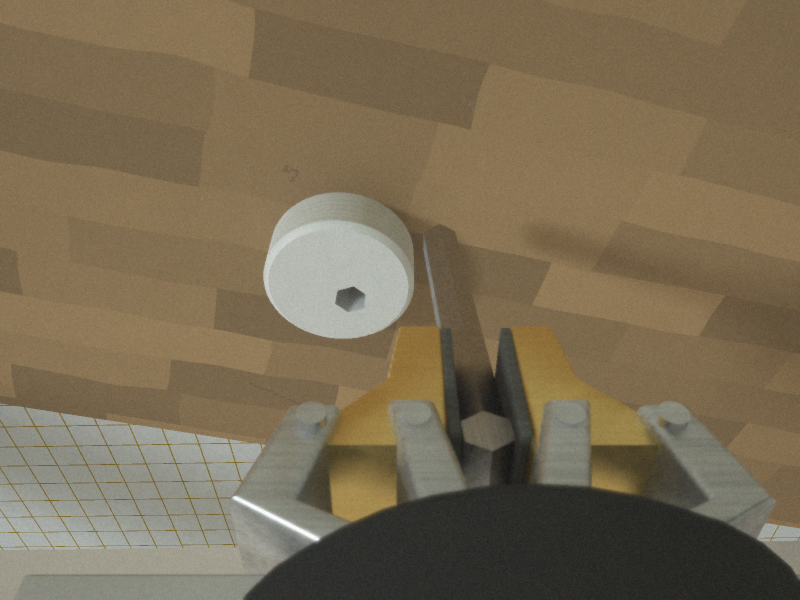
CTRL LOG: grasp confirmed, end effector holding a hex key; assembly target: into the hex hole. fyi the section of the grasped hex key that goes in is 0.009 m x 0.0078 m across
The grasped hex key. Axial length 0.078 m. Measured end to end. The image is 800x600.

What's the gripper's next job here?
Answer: Tilt the hex key's rear end 3 degrees to the left and 8 degrees further from the camera, pivoting on its tip. Roll it 11 degrees clockwise, as seen from its rear end. Move the hex key 23 mm to the left and 25 mm further from the camera. Then guide it straight in.

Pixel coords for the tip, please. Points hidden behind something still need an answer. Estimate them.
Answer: (438, 238)

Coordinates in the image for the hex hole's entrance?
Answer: (350, 299)

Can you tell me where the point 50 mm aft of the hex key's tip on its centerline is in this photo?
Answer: (465, 361)

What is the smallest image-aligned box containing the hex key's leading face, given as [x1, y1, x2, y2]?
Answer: [425, 225, 452, 251]

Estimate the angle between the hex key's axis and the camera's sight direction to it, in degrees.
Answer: 28 degrees

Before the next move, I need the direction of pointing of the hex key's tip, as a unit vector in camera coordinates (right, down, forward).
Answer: [-0.05, -0.53, 0.84]

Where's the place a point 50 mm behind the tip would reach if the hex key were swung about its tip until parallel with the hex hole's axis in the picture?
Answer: (448, 387)

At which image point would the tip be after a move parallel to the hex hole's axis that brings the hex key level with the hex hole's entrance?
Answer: (438, 226)
